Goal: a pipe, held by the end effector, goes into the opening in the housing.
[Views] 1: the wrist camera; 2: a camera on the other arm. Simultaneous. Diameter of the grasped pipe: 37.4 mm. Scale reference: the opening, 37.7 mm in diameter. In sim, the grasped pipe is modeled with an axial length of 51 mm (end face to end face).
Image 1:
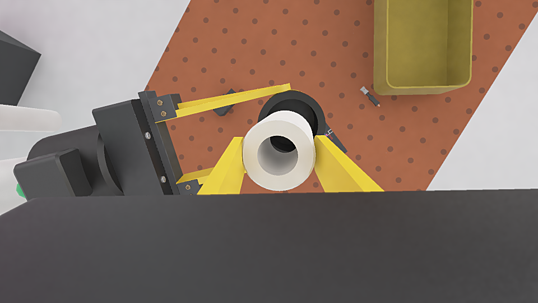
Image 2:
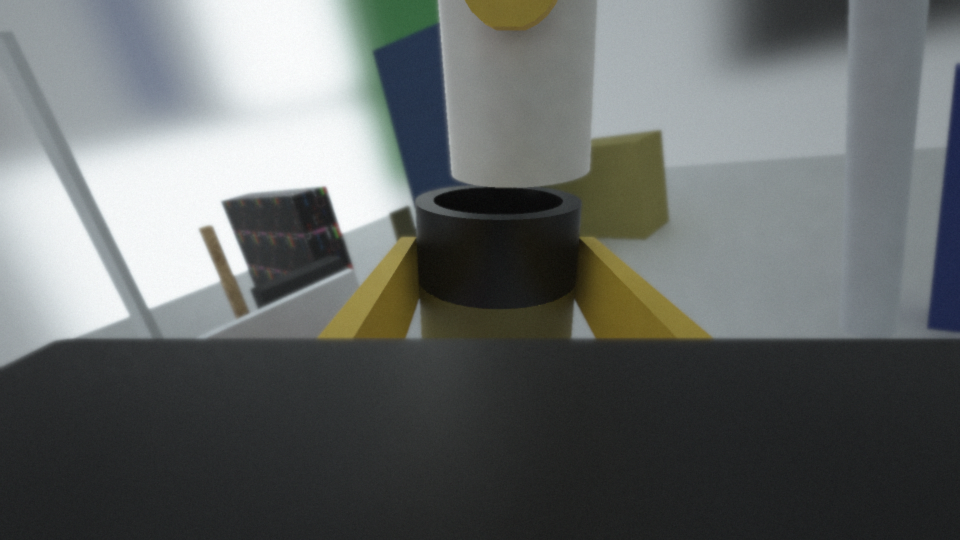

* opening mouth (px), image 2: (497, 199)
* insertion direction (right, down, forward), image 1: [0.05, -0.25, 0.97]
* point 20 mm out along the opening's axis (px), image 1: (292, 131)
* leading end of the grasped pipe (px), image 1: (284, 138)
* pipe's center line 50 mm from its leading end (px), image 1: (277, 155)
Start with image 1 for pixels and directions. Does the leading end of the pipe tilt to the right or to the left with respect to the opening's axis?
right
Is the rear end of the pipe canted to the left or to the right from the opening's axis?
left
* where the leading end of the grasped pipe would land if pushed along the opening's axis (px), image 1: (284, 135)
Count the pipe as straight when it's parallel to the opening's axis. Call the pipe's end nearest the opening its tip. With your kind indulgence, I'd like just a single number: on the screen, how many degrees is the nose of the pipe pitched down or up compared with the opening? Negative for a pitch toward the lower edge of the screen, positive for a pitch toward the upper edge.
-2°
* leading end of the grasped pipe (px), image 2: (519, 169)
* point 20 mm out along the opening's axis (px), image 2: (498, 127)
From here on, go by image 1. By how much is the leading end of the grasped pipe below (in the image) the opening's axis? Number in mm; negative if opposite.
6.9
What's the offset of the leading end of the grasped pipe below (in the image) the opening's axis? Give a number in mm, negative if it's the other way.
6.9
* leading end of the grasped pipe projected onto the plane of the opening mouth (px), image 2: (518, 203)
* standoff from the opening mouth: 9.5 mm
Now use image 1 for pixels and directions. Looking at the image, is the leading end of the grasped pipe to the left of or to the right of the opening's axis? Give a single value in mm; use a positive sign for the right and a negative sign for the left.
-4.6
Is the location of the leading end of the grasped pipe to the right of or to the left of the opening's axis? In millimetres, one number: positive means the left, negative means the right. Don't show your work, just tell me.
4.6
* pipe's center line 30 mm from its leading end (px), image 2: (517, 48)
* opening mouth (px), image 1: (291, 126)
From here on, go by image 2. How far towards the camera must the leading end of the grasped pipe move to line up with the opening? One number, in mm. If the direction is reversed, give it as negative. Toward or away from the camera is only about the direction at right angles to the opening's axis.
-5.7
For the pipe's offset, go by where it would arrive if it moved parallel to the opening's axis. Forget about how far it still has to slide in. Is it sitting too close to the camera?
Yes
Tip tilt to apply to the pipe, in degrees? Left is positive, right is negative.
+3°
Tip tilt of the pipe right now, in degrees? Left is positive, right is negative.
-3°
